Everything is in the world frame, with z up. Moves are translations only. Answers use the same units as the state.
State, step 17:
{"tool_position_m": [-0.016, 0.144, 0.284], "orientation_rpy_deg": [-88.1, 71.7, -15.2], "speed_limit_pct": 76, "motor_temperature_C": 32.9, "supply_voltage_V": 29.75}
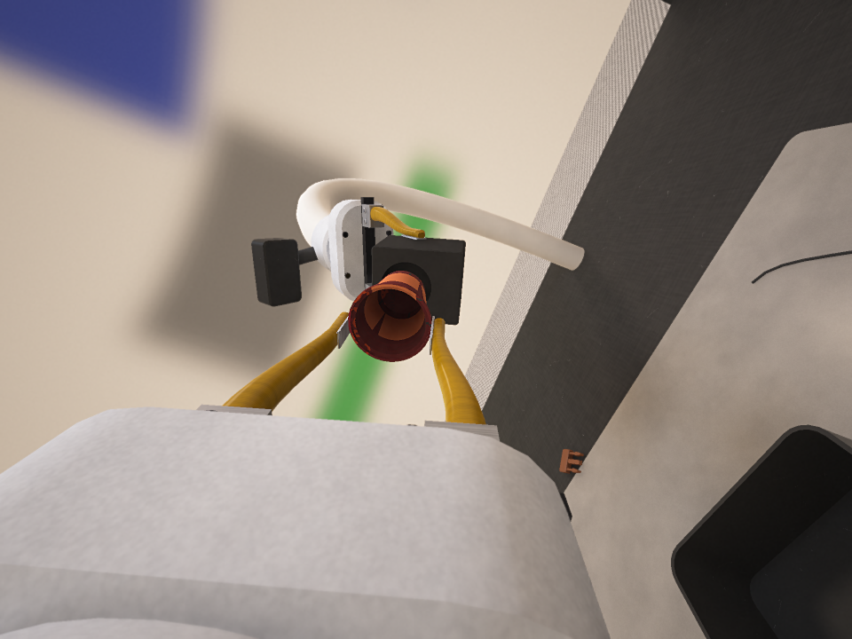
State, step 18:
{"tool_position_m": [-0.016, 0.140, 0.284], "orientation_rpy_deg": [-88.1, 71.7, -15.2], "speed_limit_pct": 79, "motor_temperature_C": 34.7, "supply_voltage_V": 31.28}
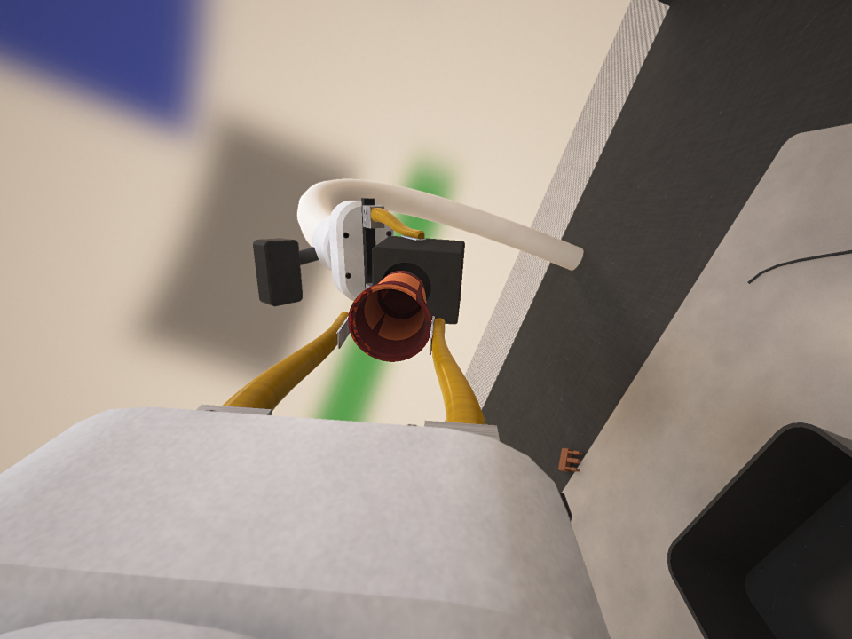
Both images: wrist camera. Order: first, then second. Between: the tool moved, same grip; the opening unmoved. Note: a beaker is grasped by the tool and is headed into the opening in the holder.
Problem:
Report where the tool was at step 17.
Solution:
[-0.016, 0.144, 0.284]
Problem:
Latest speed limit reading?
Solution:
79%
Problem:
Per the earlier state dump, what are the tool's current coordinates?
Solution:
[-0.016, 0.140, 0.284]
